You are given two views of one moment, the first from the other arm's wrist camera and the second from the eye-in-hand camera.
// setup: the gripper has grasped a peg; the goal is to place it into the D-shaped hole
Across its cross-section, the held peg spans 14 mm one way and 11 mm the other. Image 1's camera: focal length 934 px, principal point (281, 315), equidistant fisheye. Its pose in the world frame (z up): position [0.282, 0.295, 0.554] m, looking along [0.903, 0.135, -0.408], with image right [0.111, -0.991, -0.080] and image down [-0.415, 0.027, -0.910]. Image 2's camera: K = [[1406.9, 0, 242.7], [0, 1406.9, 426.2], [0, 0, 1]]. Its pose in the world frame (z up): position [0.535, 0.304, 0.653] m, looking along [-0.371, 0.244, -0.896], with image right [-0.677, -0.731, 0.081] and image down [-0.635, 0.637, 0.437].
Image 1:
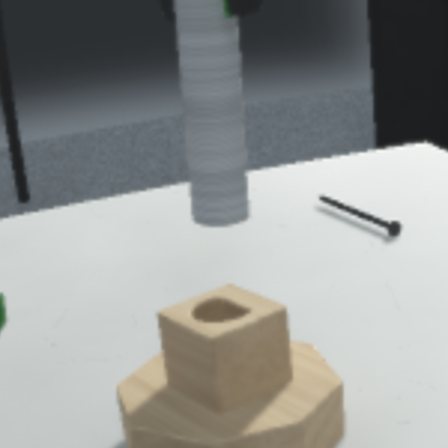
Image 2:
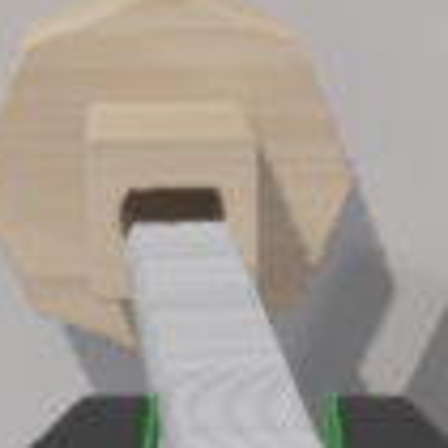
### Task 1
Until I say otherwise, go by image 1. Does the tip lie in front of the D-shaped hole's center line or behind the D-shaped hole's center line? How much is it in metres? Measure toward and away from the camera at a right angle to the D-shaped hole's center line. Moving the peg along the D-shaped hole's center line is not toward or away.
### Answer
0.002 m behind
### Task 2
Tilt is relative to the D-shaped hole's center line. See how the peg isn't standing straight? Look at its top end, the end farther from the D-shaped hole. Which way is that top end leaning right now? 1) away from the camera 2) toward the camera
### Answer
2
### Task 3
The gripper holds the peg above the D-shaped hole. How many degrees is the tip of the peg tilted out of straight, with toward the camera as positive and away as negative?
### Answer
-2.8°
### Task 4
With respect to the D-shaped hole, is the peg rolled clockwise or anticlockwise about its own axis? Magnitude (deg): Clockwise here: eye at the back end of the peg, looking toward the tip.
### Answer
0.5 degrees anticlockwise
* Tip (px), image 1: (221, 216)
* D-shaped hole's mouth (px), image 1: (221, 308)
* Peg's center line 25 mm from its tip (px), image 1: (214, 115)
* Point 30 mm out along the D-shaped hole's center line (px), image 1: (207, 191)
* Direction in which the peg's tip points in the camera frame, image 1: [0.04, 0.89, 0.45]
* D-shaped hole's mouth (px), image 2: (173, 220)
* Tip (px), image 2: (180, 253)
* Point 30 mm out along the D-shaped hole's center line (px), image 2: (182, 295)
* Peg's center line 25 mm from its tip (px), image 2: (203, 328)
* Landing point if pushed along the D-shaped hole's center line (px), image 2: (173, 199)
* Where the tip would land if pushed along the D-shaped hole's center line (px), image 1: (231, 305)
